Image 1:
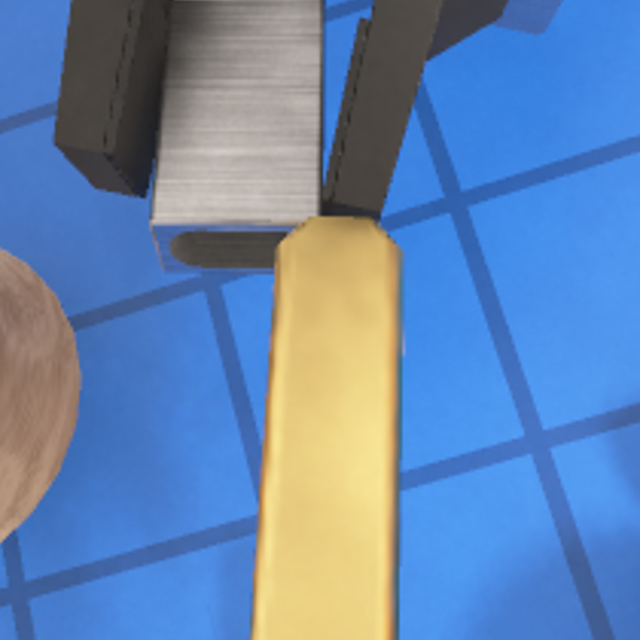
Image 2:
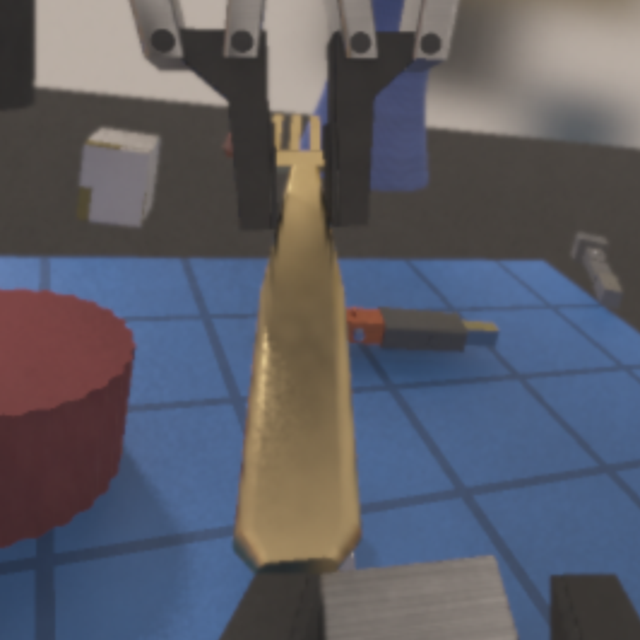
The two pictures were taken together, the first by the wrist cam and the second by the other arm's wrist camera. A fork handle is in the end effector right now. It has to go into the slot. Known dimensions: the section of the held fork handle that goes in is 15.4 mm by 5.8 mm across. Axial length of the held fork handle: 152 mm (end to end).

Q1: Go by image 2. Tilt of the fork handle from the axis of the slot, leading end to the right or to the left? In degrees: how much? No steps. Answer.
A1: 2 deg left
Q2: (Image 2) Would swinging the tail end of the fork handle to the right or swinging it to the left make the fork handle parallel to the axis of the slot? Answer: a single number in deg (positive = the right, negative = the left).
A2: -2
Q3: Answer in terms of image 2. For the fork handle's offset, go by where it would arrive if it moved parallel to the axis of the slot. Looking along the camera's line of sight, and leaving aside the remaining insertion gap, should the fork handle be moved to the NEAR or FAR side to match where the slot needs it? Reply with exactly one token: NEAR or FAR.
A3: FAR
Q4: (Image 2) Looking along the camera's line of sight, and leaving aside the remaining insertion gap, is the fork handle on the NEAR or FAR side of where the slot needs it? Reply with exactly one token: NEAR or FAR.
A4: NEAR
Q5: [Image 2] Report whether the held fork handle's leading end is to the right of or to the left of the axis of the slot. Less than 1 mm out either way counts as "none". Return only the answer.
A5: Left
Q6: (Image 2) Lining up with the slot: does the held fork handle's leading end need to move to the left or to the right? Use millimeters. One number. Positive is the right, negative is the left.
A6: 12.2
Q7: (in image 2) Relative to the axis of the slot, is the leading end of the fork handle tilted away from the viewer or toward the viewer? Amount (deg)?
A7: 1 deg toward
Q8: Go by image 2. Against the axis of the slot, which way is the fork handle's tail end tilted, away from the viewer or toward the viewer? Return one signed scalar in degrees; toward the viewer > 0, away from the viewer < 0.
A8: -1
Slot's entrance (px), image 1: x=238, y=250
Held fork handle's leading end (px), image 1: x=341, y=225
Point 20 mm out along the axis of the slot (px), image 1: x=231, y=392
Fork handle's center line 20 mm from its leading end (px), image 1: x=335, y=374
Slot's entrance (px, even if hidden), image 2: x=405, y=595
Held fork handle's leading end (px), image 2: x=297, y=570
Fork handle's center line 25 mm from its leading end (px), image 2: x=300, y=417
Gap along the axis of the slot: 0.3 mm
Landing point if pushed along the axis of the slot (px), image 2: x=297, y=572
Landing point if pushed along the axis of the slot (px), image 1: x=341, y=222
